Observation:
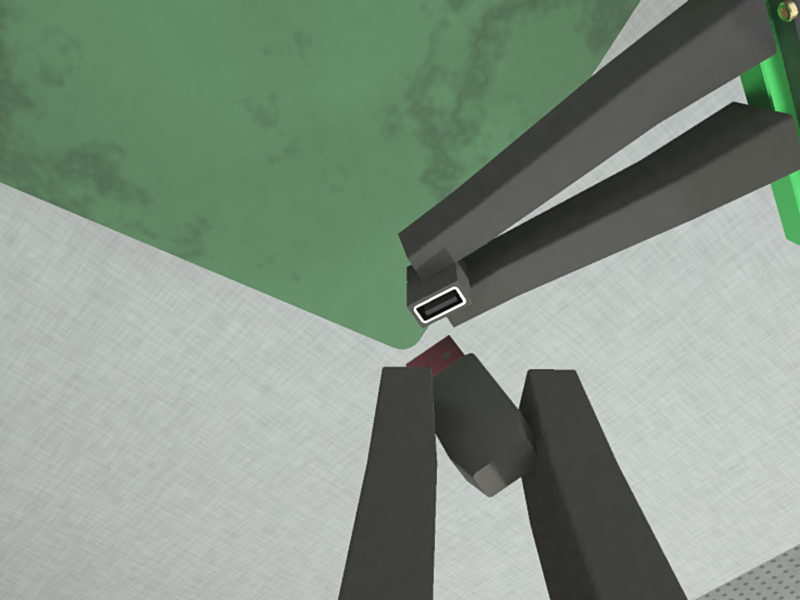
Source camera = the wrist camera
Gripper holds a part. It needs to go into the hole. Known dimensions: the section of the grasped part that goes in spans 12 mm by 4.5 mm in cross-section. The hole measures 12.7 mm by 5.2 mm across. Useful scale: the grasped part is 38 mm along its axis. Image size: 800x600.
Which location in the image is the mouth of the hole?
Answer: (439, 305)
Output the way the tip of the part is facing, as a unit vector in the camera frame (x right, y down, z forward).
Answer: [-0.31, -0.44, 0.84]
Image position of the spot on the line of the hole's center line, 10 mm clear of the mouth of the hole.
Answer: (441, 325)
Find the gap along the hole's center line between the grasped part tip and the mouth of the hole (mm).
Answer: 30.0 mm
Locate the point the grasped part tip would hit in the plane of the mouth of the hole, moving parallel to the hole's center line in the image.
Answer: (427, 287)
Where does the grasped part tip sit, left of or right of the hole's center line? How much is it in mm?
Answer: Left, 2.9 mm
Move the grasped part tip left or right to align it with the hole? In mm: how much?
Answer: Right, 2.9 mm
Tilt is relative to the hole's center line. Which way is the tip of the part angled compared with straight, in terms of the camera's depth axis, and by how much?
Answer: Away from the camera, 2.5°
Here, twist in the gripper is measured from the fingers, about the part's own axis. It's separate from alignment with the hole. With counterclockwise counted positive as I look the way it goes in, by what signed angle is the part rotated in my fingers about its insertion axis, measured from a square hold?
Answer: 31.3°
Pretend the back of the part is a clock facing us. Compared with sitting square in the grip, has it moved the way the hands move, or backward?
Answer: It has moved backward, 31.3°.
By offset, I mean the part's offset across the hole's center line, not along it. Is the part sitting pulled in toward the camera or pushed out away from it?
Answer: Pulled in toward the camera, 5.9 mm.
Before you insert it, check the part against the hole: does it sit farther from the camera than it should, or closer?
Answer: Closer
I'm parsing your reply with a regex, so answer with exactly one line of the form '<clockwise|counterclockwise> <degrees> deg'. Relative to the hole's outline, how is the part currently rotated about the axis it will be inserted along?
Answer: clockwise 2.5 deg
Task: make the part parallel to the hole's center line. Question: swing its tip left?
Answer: No
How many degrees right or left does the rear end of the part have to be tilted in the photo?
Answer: 18.8° left.
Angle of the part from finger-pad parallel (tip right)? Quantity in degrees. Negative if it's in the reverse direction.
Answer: -17.4
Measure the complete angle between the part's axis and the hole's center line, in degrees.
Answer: 19.0°
